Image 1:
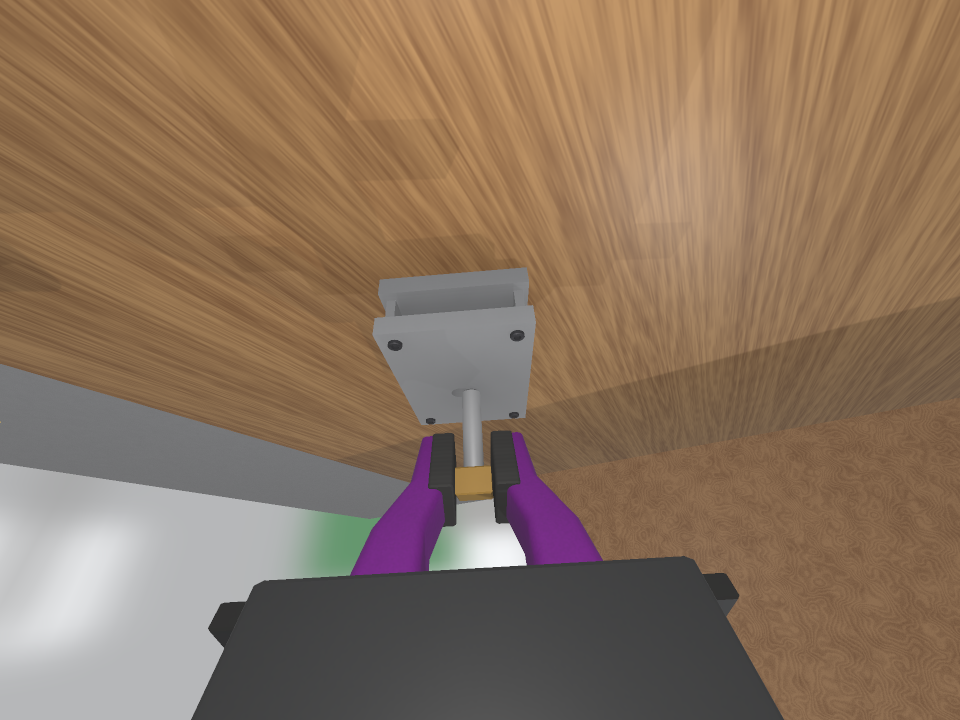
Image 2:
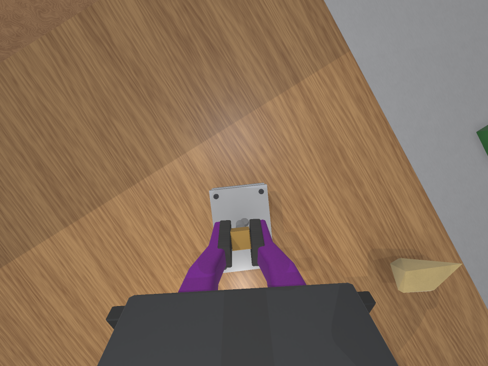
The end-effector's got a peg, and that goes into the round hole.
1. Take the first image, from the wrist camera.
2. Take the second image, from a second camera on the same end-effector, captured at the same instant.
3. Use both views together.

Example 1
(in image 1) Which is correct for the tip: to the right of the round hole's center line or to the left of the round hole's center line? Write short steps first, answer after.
Tip at (470, 391), round hole at (461, 392)
Gap along the axis ≈ 0.2 mm
Pushed straight in, it lands at (470, 391)
Its miss has a component of 9.6 px to the right
Scale that way ≈ 2.5 px/mm
Offset = 9.6 / 2.5 = 3.8 mm
Final answer: Right
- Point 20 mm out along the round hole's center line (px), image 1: (462, 440)
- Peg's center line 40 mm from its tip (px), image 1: (474, 497)
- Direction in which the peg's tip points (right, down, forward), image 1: [-0.05, -0.86, 0.51]
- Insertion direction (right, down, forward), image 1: [-0.05, -0.85, 0.53]
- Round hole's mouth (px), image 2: (244, 222)
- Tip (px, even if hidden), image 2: (240, 223)
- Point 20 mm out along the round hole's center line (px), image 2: (245, 230)
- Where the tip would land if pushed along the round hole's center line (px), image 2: (240, 223)
